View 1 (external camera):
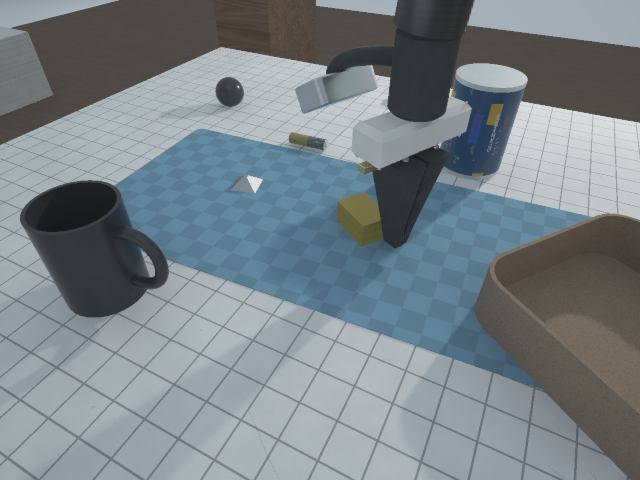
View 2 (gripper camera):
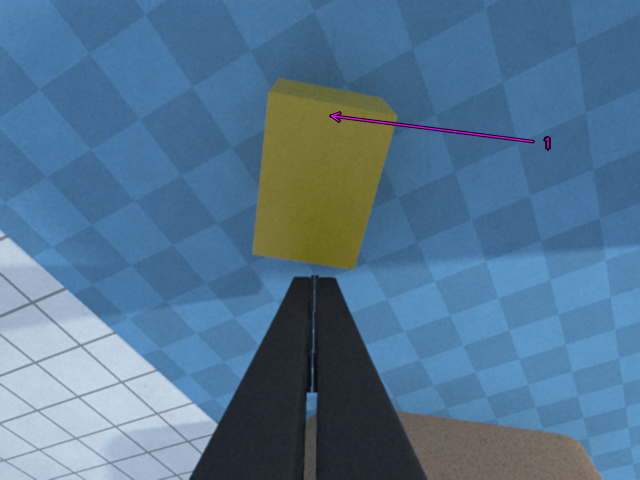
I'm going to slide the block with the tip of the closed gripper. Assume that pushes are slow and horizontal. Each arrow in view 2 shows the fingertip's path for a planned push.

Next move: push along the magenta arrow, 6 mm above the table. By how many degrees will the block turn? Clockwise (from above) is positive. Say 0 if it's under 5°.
-41
